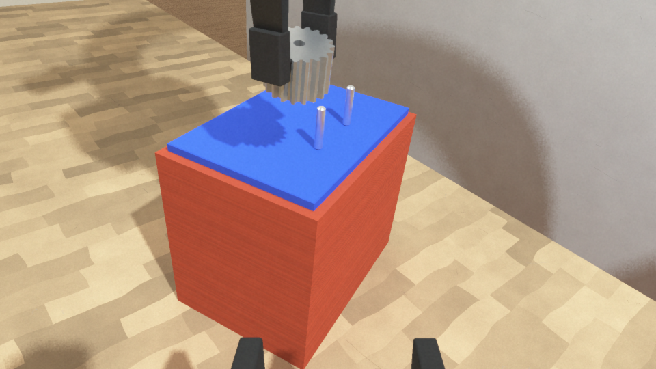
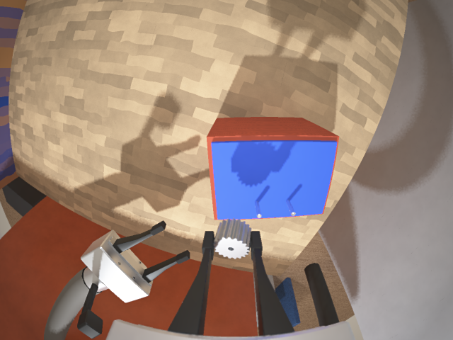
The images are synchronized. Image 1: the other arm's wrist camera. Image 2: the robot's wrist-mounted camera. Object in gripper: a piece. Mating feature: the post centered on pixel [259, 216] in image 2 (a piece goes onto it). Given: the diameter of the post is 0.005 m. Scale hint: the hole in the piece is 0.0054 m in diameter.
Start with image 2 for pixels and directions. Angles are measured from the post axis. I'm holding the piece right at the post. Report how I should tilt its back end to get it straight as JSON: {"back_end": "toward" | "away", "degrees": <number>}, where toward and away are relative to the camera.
{"back_end": "toward", "degrees": 6}

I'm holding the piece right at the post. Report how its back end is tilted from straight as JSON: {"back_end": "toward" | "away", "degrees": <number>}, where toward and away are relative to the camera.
{"back_end": "away", "degrees": 6}

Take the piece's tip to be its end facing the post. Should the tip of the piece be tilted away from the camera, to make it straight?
Yes

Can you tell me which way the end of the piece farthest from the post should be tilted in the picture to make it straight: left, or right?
Right

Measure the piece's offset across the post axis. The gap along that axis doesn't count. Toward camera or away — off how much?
4.0 mm toward the camera.

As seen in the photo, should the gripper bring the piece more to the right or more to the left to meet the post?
It should bring it more to the right.
